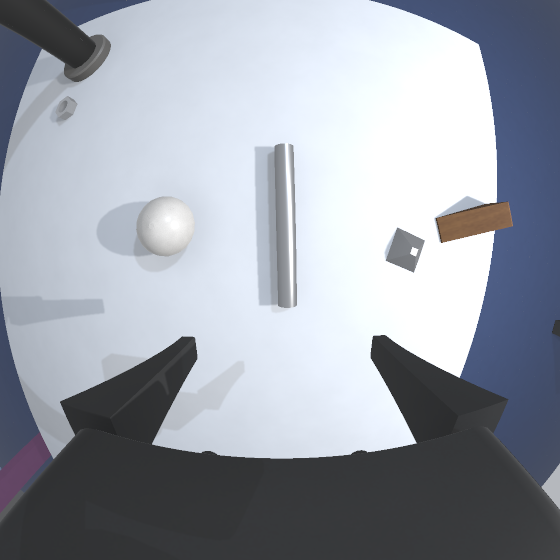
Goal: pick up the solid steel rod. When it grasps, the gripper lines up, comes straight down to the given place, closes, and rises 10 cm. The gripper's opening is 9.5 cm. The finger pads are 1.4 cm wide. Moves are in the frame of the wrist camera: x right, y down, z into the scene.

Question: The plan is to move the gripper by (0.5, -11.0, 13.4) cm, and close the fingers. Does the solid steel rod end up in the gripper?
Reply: Yes

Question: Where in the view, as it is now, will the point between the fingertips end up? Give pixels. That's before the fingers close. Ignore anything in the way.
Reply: (286, 210)

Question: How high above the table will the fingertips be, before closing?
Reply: 0.9 cm
